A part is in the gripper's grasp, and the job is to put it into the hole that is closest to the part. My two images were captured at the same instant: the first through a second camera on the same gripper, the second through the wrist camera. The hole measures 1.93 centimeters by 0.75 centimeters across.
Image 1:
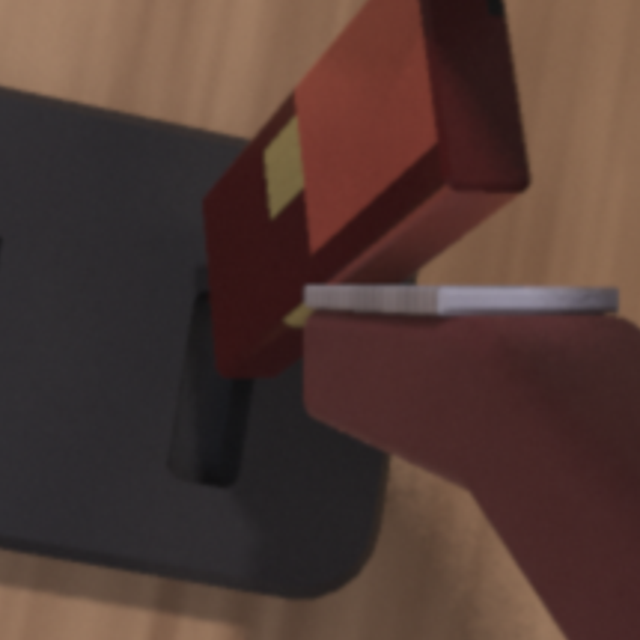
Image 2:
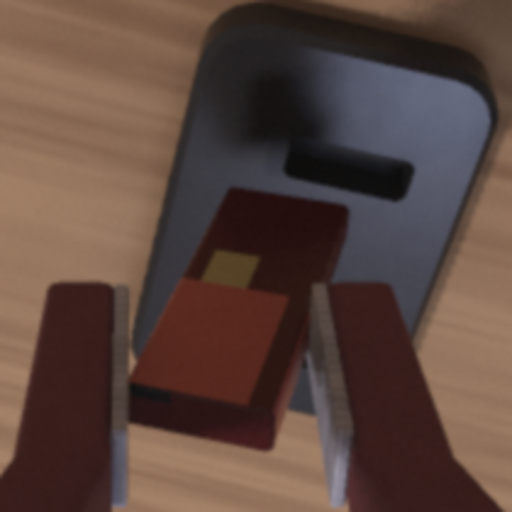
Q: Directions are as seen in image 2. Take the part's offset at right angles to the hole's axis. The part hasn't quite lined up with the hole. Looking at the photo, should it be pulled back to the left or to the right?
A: It should be pulled back to the right.

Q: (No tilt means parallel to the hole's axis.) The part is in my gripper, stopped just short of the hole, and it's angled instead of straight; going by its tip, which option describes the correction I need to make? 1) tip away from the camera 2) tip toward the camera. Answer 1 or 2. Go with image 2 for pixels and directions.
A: 2

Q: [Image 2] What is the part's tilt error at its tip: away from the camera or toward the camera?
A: The tip is off by 3° away from the camera.

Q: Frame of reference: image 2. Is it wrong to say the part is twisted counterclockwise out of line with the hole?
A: No

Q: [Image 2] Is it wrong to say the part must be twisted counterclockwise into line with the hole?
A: Yes

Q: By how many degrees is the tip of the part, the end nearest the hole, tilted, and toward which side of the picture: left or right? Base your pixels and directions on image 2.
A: 11° to the right

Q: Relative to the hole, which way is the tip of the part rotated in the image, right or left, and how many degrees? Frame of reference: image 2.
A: Right, 11 degrees

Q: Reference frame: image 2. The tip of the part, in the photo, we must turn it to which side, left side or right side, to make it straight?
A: left
